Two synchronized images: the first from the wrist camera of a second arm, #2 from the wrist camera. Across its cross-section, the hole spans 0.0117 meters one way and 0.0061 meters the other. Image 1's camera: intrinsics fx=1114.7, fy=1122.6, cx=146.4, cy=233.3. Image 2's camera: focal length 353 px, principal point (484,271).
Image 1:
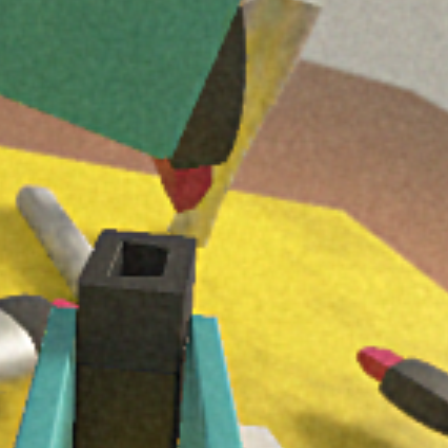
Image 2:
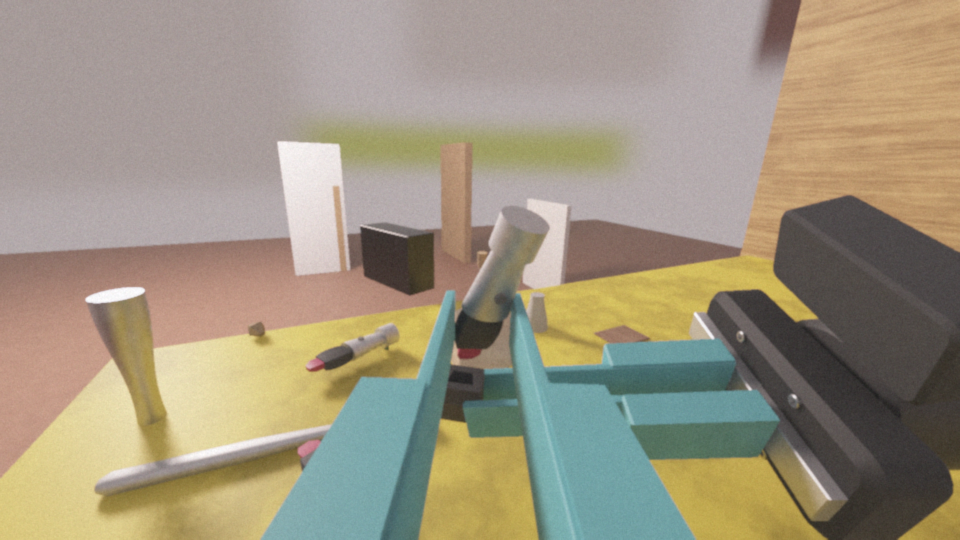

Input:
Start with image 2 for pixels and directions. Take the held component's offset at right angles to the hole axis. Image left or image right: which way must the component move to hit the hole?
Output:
Image left
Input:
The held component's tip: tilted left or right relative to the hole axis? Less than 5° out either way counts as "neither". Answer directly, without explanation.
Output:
left
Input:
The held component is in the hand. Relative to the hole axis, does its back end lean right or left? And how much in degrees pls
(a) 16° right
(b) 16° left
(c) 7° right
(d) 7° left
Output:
a
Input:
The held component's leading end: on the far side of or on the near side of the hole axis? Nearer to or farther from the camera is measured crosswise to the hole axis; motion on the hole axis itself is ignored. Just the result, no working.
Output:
far side
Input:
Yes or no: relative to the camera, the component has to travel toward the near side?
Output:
Yes
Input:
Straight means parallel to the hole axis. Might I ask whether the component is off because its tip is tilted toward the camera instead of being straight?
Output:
No
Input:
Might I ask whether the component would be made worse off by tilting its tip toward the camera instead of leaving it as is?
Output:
No
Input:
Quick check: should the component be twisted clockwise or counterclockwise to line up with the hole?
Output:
clockwise
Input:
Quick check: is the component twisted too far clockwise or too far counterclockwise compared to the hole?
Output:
counterclockwise
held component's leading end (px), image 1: (180,199)
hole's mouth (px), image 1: (140,259)
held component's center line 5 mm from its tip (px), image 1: (181,164)
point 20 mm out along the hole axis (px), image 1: (148,101)
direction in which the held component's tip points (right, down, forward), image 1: [-0.02, 0.79, 0.61]
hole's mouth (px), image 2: (462,377)
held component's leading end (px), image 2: (464,356)
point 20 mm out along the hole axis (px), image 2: (461,345)
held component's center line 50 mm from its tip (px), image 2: (503,268)
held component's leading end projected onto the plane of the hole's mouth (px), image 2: (464,369)
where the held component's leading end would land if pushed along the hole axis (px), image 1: (176,263)
